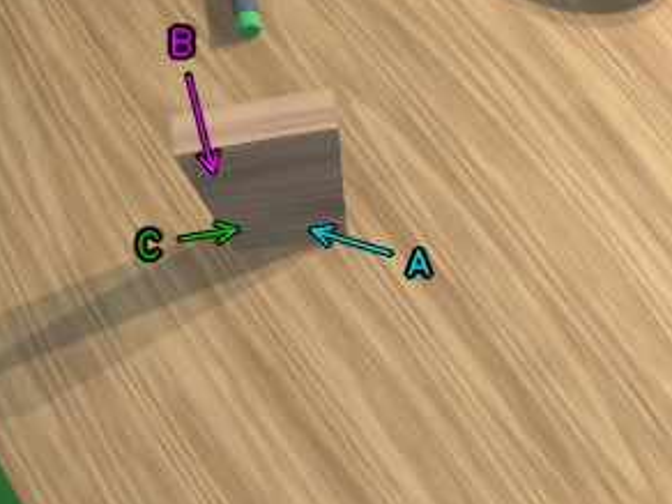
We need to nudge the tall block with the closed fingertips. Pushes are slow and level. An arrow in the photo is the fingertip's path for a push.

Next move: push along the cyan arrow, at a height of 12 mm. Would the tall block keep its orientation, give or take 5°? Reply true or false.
false
